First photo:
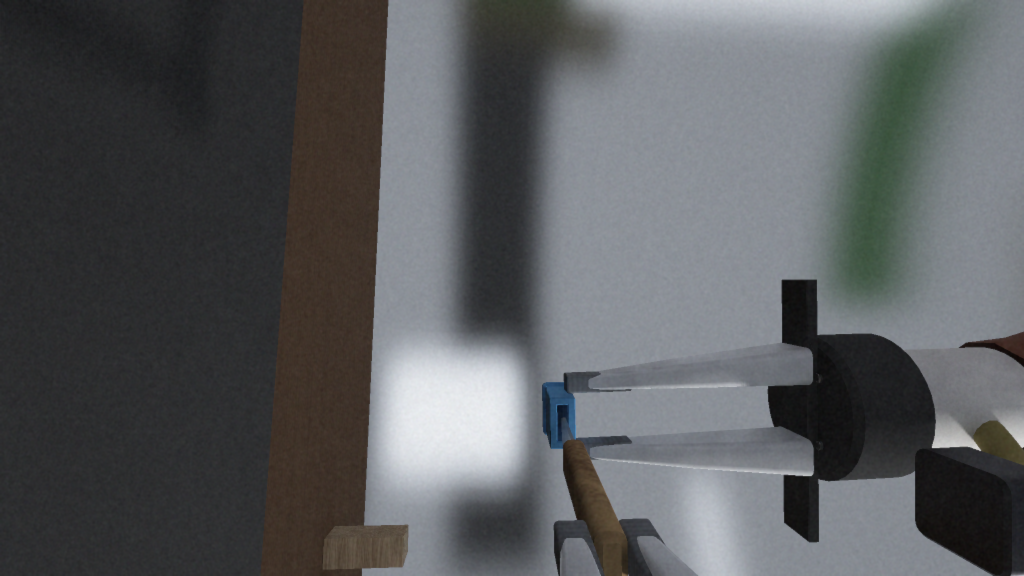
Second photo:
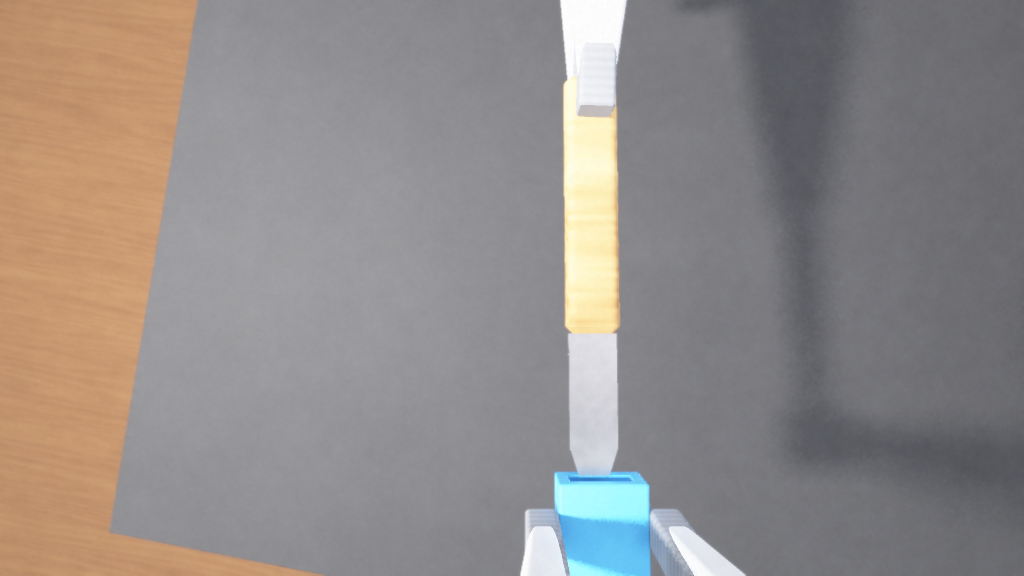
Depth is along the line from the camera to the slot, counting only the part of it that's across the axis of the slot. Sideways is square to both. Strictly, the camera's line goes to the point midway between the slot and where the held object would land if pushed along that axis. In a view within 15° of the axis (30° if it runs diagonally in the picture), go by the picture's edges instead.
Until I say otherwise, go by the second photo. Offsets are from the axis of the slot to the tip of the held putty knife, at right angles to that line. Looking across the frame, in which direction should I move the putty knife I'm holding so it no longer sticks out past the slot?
To the right.
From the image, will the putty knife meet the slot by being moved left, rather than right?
No
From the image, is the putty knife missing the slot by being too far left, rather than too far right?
Yes
